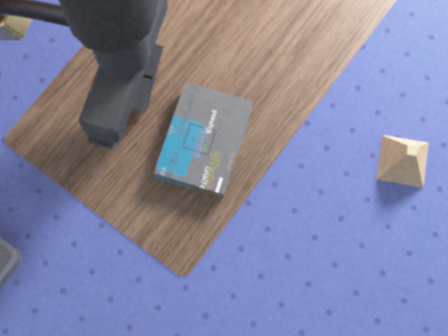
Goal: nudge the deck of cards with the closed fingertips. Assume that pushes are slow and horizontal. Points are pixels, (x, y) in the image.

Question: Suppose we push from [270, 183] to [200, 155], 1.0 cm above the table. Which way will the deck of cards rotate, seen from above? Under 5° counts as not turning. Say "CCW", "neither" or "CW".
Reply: CW
